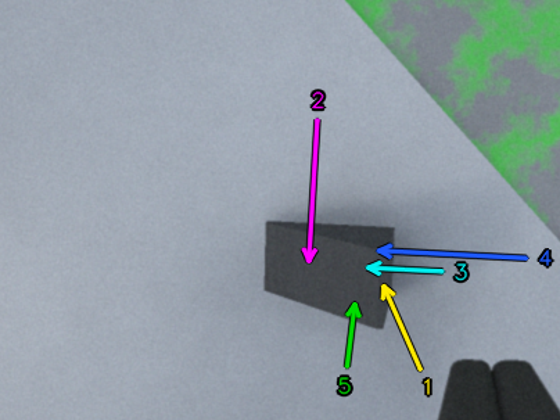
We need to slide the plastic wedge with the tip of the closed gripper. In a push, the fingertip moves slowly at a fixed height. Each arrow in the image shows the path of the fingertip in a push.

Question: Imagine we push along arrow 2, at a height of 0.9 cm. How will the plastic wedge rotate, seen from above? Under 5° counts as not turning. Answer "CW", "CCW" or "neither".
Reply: CCW
